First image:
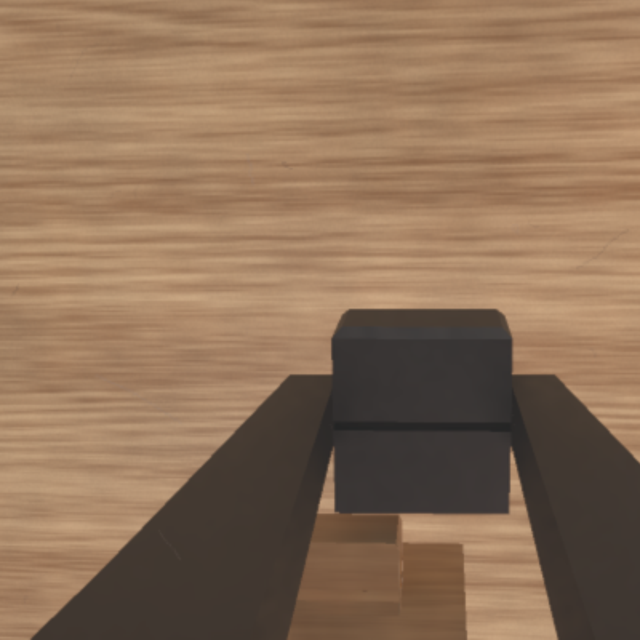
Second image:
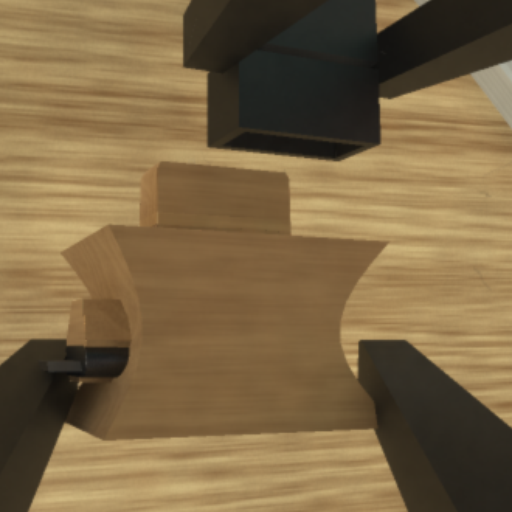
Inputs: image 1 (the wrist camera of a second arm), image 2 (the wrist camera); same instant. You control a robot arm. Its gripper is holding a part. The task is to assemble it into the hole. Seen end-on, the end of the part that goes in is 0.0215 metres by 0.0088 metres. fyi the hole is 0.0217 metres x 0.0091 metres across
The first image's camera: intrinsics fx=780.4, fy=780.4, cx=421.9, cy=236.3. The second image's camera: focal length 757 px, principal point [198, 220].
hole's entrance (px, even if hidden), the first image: [422, 492]
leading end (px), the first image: [331, 527]
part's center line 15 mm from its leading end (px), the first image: [333, 615]
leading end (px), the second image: [214, 172]
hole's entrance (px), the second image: [293, 145]
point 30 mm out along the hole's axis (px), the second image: [296, 330]
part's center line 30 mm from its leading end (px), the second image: [215, 369]
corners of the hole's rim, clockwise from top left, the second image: [221, 145], [245, 131], [365, 145], [335, 158]
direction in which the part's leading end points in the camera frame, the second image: [0.00, -0.99, 0.16]
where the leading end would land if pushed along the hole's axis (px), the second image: [214, 136]
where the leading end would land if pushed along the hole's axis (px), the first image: [330, 492]
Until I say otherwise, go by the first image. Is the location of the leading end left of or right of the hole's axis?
left
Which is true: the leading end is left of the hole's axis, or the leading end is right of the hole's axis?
left
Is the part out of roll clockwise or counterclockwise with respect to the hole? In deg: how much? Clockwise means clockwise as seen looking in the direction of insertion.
counterclockwise, 1 degree
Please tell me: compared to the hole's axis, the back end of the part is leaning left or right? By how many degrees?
0 degrees
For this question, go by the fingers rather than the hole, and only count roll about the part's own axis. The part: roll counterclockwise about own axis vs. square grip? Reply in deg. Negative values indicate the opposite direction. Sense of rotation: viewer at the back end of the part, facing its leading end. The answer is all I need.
-23
